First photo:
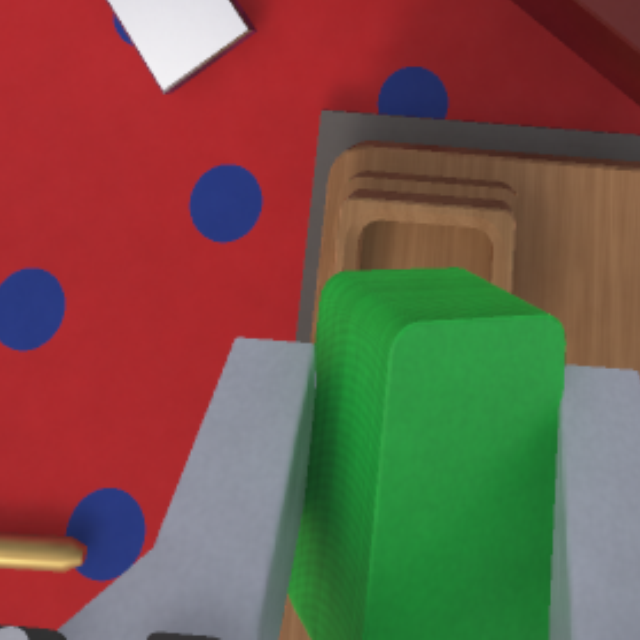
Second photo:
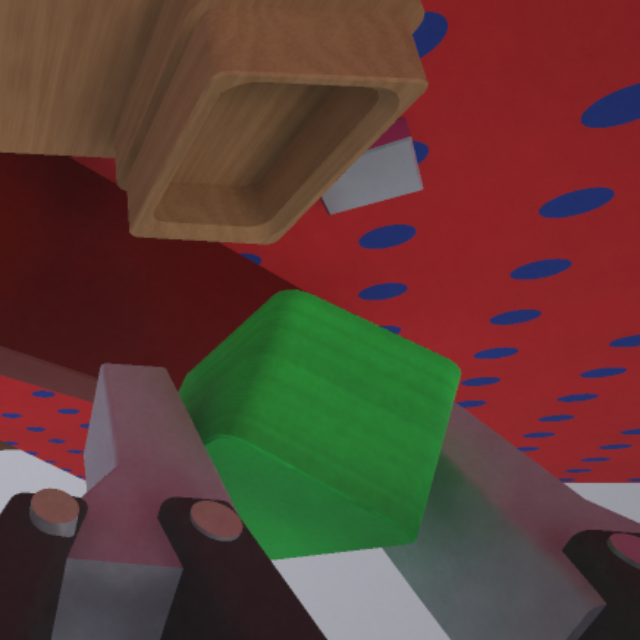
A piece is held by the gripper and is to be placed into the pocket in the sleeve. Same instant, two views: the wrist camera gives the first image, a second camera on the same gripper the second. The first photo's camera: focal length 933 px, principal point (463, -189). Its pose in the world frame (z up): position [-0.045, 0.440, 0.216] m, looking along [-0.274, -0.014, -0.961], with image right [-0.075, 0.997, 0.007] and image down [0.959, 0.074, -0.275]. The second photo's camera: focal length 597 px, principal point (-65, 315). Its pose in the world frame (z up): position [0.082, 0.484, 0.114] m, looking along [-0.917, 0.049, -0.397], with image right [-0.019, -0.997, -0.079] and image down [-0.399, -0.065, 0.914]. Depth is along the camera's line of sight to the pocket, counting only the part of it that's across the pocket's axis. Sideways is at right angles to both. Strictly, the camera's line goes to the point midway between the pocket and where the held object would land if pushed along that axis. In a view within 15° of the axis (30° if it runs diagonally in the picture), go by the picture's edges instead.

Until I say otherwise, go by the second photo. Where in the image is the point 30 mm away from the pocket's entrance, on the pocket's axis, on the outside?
(276, 339)
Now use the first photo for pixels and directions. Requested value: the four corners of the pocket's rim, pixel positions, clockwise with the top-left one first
(359, 220), (494, 231), (479, 490), (333, 477)
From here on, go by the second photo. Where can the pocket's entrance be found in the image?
(250, 175)
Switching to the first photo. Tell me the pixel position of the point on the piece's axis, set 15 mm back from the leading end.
(441, 480)
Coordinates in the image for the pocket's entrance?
(417, 350)
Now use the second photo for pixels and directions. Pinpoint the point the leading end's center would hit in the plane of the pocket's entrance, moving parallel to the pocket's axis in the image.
(263, 176)
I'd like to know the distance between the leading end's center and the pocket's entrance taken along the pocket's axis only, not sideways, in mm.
35.4
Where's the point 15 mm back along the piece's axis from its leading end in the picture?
(262, 462)
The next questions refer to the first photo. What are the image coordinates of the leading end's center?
(387, 427)
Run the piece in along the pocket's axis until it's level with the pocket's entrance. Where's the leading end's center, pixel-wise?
(403, 348)
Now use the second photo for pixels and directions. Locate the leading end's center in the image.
(296, 375)
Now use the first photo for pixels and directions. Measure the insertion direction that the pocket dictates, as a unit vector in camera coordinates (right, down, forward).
[-0.01, 0.27, 0.96]
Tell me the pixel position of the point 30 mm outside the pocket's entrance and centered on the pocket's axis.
(407, 414)
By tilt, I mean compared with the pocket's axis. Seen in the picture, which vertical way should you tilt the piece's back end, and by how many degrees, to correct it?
Up, 3.9°
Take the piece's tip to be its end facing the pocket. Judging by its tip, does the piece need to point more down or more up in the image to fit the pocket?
down
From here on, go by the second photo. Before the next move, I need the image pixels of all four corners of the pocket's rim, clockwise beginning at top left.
(229, 91), (393, 99), (265, 236), (148, 229)
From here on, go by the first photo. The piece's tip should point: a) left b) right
b
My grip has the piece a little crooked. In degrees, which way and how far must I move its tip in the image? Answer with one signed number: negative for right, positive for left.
-27.3°
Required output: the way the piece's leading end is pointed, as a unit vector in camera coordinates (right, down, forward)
[-0.46, 0.18, 0.87]
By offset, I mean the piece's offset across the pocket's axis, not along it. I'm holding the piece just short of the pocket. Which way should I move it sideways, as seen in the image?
Right.
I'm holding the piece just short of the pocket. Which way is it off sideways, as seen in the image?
Left.
